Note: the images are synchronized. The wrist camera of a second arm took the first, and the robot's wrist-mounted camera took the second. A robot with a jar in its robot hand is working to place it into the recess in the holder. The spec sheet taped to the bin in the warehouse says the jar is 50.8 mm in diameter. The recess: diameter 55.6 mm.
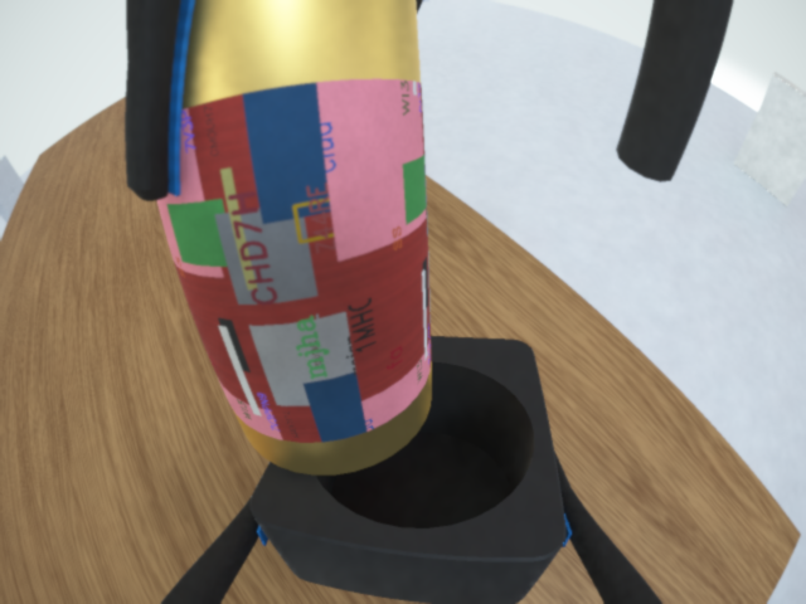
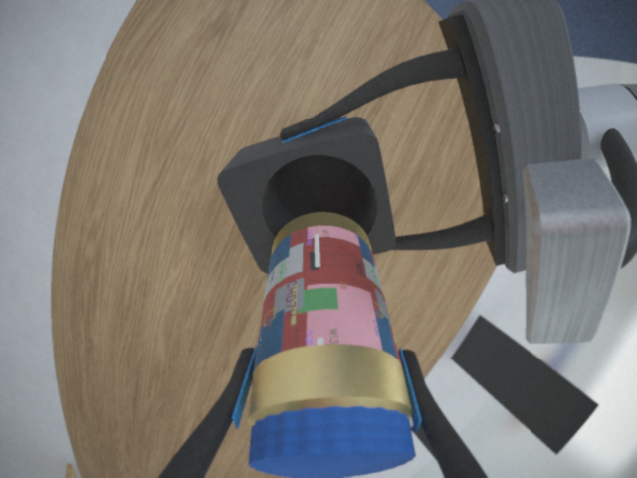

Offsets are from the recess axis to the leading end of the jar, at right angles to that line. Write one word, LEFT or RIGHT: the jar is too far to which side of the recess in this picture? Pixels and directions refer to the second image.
RIGHT
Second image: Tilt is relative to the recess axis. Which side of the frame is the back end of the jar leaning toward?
Right
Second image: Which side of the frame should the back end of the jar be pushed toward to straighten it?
Left
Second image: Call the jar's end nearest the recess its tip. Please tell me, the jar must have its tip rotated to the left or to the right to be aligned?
To the right.
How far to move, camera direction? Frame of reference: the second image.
24.0 mm toward the camera.
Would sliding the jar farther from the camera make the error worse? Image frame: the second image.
Yes
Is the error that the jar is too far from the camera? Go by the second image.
Yes
